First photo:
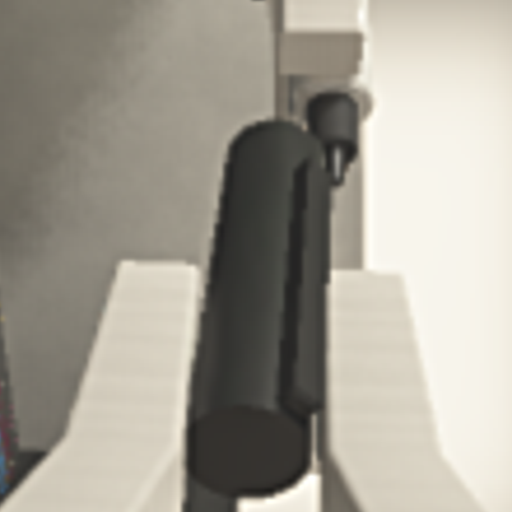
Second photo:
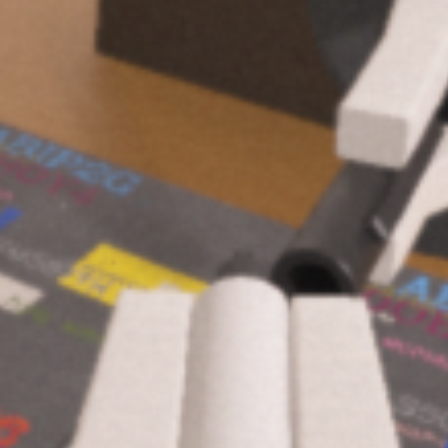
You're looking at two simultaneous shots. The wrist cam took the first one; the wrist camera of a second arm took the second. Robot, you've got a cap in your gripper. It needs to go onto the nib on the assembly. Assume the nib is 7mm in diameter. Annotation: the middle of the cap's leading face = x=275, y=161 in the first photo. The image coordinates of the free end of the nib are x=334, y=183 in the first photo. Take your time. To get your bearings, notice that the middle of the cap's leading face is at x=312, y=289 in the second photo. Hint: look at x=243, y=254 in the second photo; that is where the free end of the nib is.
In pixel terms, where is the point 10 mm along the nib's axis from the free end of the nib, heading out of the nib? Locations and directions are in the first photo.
x=337, y=248

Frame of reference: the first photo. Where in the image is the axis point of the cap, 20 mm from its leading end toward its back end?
x=265, y=260

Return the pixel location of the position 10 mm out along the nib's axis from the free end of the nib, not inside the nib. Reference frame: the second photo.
x=245, y=211

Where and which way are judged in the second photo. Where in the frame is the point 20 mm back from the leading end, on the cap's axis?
x=353, y=221

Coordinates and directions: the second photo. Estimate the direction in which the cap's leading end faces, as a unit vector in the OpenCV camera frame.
[-0.33, 0.35, -0.88]

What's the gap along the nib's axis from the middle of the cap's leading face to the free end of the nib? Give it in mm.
4 mm

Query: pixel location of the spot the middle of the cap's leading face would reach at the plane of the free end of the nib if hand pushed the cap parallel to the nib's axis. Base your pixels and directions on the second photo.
x=313, y=307

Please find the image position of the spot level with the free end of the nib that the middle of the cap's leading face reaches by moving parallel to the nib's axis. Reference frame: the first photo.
x=275, y=135

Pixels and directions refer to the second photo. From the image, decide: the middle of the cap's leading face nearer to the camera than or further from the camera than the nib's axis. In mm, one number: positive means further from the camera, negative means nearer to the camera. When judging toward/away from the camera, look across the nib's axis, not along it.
+8

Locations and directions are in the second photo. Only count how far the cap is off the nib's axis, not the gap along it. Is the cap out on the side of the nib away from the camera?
Yes

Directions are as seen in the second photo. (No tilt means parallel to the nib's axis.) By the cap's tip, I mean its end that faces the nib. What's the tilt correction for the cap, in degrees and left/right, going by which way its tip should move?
19° right

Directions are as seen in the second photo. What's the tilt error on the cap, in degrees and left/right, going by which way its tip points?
19° left

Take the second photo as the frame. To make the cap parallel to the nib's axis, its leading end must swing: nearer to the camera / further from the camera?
Further

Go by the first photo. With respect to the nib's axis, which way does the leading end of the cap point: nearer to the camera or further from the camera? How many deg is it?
Further, 19 deg

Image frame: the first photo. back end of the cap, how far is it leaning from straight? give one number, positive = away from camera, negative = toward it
-19°
